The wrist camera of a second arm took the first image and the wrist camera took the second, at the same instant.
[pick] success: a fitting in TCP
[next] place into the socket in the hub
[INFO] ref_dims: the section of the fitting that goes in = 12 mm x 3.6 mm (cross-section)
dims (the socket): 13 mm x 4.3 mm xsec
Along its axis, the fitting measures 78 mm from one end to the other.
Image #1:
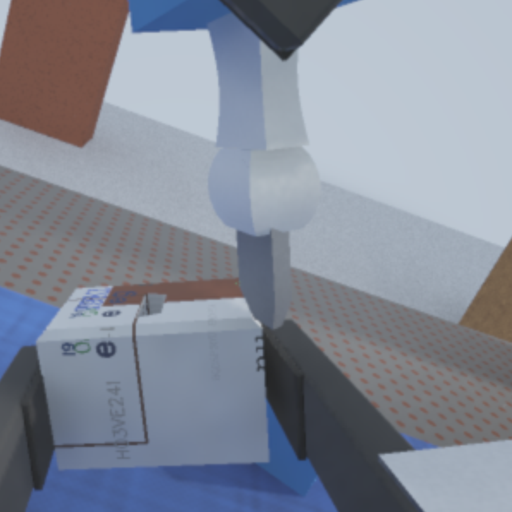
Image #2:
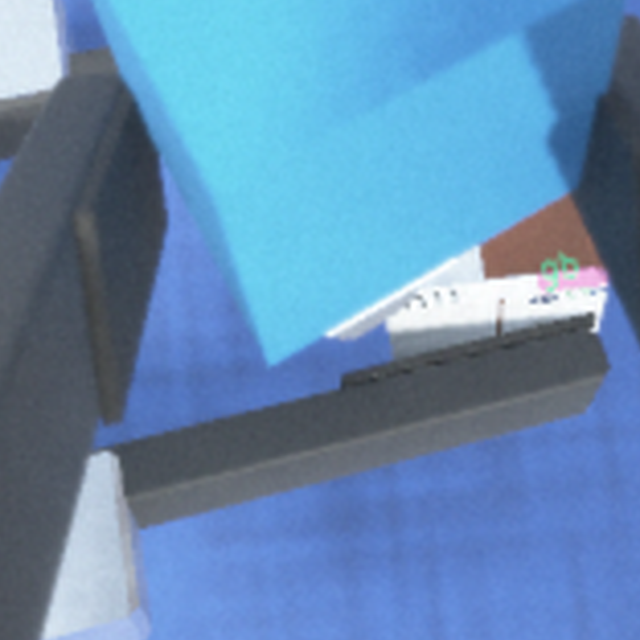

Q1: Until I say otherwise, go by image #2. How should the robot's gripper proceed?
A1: Roll the fitting 24° clockwise, as seen from its tail end. Shift the fitting 11.3 mm right and 20.6 mm away from the camera. Then push it straight in.
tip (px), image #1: (267, 321)
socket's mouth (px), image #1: (152, 304)
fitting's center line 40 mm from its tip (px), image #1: (254, 55)
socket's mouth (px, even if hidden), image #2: (459, 139)
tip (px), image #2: (373, 317)
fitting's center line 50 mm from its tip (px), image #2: (350, 113)
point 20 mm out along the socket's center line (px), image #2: (459, 58)
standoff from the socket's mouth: 0.2 mm
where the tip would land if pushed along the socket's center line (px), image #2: (373, 318)
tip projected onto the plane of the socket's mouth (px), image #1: (268, 323)
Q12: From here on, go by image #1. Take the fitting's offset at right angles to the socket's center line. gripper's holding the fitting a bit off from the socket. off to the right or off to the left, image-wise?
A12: to the right
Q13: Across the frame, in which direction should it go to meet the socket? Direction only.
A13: left
